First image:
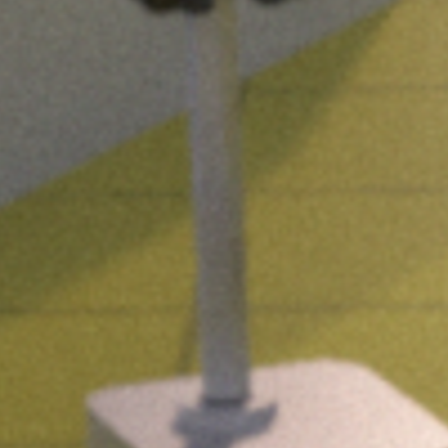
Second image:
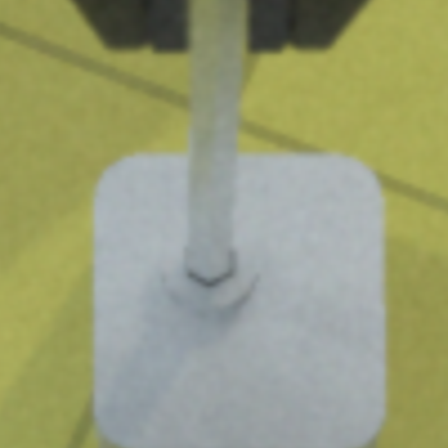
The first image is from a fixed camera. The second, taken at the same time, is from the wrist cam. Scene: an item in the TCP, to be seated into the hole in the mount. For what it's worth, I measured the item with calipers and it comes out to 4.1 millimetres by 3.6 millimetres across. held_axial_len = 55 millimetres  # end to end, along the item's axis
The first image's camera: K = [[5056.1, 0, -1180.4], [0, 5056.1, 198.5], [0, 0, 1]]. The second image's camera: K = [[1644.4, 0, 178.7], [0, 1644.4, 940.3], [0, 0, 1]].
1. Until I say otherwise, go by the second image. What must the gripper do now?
It's lined up and straight, so guide it straight in.
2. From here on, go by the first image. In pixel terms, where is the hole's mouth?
[226, 396]
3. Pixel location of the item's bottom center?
[226, 395]
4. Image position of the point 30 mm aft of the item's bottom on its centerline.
[212, 55]
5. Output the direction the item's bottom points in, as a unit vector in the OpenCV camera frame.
[0.11, 0.96, 0.26]
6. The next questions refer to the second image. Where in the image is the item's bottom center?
[209, 260]
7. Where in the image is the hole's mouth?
[209, 261]
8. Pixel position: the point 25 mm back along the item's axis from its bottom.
[215, 69]
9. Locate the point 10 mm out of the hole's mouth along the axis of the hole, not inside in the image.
[211, 194]
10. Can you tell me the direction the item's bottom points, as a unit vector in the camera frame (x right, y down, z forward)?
[0.00, 0.12, 0.99]
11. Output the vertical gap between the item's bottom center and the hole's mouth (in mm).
0 mm
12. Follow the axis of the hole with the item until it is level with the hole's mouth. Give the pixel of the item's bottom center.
[209, 261]
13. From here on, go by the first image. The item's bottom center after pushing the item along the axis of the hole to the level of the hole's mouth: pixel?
[226, 396]
